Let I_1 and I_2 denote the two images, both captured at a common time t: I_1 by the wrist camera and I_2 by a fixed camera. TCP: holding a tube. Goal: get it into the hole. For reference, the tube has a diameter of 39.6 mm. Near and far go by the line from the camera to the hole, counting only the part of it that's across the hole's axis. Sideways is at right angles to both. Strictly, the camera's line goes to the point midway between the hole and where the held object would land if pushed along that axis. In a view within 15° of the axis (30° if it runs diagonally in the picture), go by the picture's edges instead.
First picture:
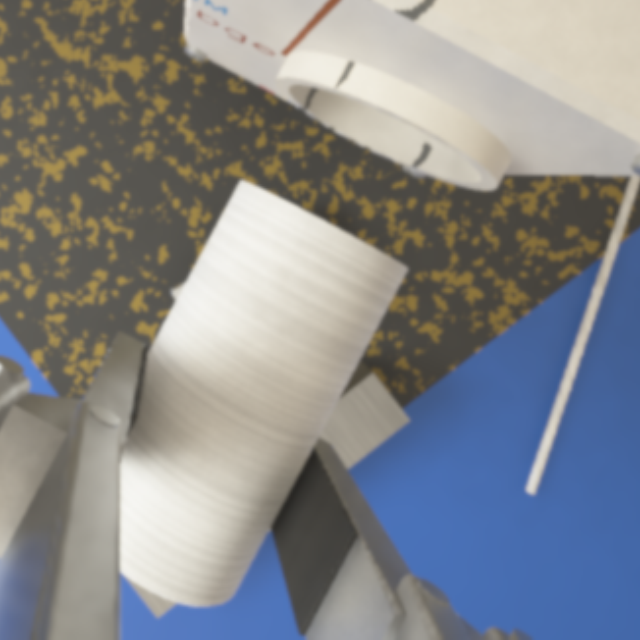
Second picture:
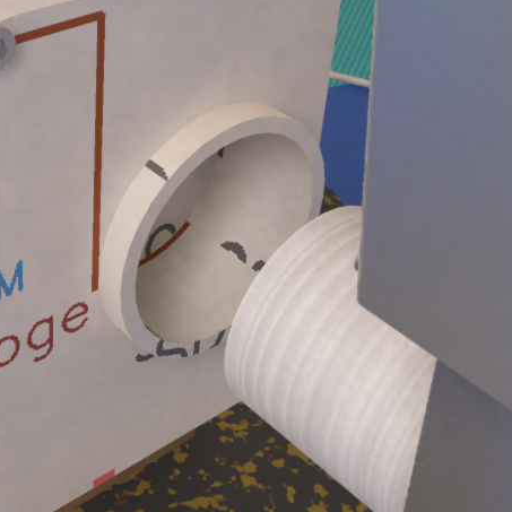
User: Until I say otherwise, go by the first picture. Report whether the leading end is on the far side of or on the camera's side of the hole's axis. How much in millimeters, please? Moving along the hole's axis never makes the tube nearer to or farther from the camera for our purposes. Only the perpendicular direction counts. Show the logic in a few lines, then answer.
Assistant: The first picture: leading end at [321, 223], hole at [380, 134]
The second picture: leading end at [309, 307], hole at [228, 241]
Let g be the gap along the axis, d the offset away from the first picture's camera, and s the offset to the right in the first picture
s ≈ -2.0 mm
In the first picture it looks 22.5 mm out along the axis: 0.98 g + 0.18 d = 22.5
In the second picture it looks 1.2 mm across the axis (down is positive): 0.53 d - 0.85 s = 1.2
Solving: g = 23.1 mm, d = -0.9 mm
So: 0.9 mm to the camera's side
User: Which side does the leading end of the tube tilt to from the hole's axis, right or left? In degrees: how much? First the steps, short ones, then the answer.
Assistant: Leading end at [321, 223]
50 mm back along its center line: [212, 428]
If it were straight, that would be at [212, 428]
The difference has a component of 0.2 px left
At about 4.75 px/mm, that's 0.2 / 4.75 = 0.0 mm
Its rear end leans asin(0.0 / 50) = 0° that way
So: 0 degrees
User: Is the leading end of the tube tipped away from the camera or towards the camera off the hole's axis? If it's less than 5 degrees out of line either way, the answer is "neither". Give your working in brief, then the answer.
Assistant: If it were straight, the tube would be seen about 88° from end-on
It's seen about 88° from end-on
Its rear end leans 88 - 88 = 0°
So: neither
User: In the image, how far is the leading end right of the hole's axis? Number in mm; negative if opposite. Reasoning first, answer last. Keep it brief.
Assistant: Leading end at [321, 223], hole at [380, 134]
Gap along the axis ≈ 23.0 mm
Pushed straight in, it lands at [372, 129]
Its miss has a component of 9.6 px left
Scale that way ≈ 4.74 px/mm
Offset = 9.6 / 4.74 = 2.0 mm
So: -2.0
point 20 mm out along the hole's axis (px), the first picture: [336, 215]
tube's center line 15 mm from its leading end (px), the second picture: [374, 354]
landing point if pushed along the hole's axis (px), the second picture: [220, 242]
